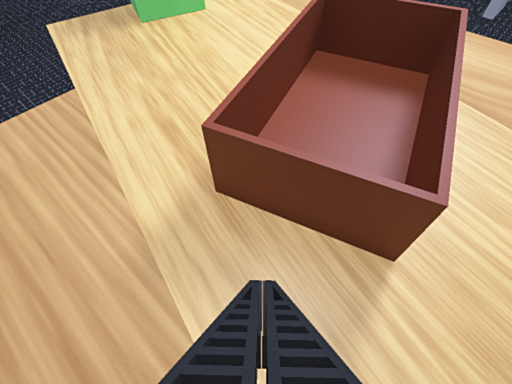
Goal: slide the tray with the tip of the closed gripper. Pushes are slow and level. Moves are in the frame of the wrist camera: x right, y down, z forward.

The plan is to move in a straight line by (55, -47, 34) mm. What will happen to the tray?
It slides, and turns counterclockwise by about 10° (seen from above).

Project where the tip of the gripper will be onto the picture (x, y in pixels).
(360, 185)

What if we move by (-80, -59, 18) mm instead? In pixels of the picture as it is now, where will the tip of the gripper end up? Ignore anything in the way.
(102, 161)
